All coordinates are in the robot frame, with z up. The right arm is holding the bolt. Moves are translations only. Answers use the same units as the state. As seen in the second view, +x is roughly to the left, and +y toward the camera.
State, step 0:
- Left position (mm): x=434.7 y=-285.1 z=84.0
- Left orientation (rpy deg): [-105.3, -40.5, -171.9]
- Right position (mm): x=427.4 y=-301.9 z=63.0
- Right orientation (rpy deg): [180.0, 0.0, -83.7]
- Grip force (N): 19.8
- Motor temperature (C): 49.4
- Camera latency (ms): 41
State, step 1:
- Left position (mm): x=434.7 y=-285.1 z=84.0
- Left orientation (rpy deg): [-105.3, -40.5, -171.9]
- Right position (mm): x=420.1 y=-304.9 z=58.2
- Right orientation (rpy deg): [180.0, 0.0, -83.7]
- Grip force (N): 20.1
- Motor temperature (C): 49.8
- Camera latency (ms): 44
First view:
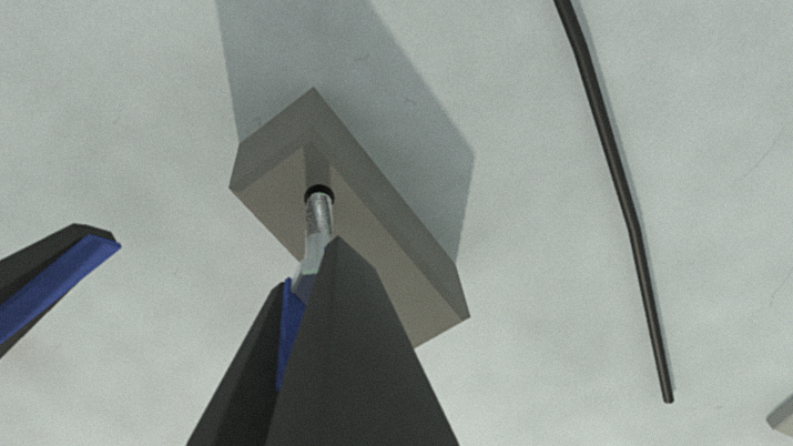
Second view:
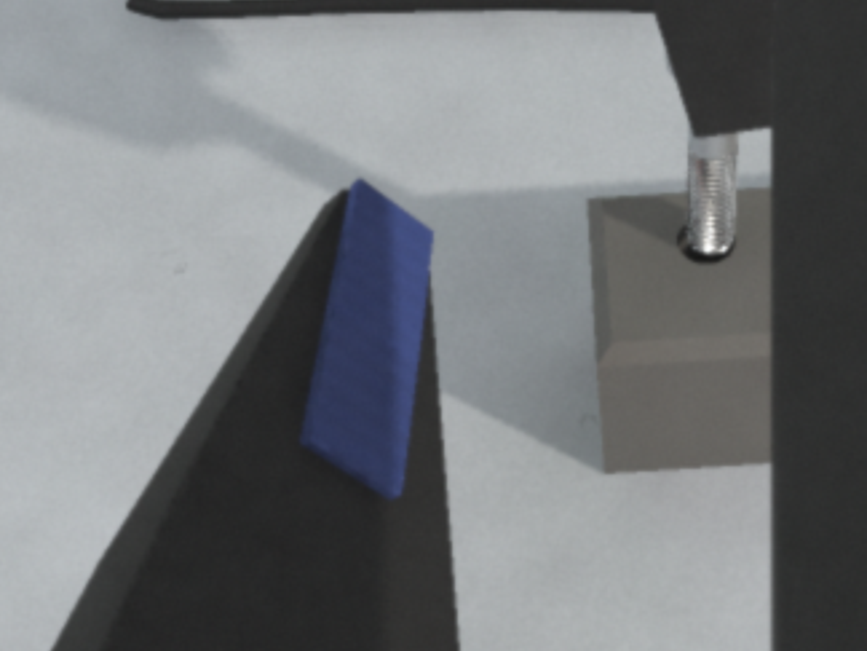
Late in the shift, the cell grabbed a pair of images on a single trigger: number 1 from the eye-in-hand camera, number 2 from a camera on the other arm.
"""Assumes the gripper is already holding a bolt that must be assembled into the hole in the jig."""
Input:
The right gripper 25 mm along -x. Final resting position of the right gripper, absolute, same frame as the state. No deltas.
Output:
x=395.1 y=-304.9 z=58.2

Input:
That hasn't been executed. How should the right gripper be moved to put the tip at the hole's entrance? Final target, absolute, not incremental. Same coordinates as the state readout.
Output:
x=420.6 y=-305.2 z=56.8
